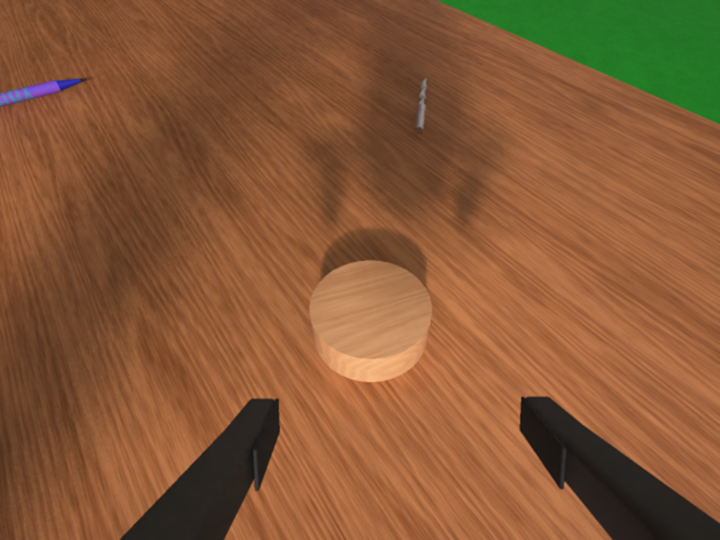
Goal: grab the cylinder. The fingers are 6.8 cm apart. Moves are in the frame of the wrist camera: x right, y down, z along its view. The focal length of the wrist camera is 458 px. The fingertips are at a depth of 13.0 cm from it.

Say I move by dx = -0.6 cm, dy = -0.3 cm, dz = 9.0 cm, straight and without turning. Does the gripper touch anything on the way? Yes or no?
No
